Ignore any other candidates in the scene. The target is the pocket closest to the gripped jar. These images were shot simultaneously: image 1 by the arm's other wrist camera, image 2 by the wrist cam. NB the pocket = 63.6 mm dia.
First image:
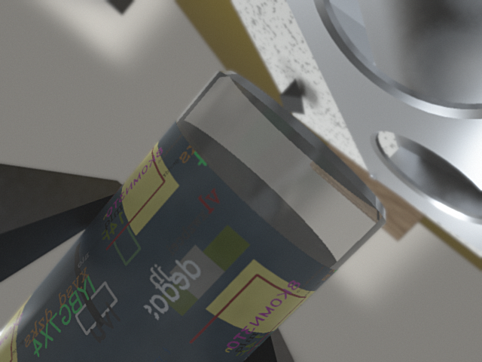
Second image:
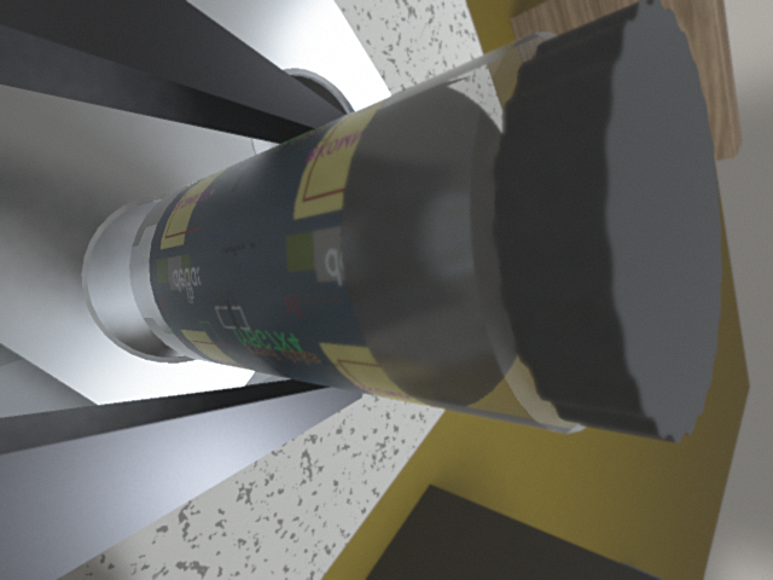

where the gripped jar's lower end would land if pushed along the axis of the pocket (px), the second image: (184, 274)
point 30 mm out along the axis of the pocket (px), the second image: (211, 277)
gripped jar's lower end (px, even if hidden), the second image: (225, 272)
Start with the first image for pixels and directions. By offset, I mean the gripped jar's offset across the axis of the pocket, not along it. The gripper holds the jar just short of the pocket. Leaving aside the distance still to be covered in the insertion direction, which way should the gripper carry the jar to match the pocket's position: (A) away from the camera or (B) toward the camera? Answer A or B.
B
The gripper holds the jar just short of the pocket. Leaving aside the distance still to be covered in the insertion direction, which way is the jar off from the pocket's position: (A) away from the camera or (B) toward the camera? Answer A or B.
A
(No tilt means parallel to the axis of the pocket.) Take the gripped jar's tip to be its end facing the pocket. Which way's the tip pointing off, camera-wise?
Toward the camera.
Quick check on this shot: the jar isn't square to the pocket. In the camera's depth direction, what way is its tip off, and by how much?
Toward the camera, 3°
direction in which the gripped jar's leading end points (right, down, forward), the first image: [0.67, -0.73, -0.14]
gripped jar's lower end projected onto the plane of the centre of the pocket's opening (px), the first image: (403, 36)
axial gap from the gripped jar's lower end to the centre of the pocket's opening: 39.1 mm
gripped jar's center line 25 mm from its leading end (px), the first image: (243, 205)
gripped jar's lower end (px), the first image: (302, 142)
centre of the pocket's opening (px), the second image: (181, 278)
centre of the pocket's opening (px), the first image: (401, 30)
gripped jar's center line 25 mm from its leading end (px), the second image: (263, 268)
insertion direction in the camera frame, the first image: [0.68, -0.72, -0.09]
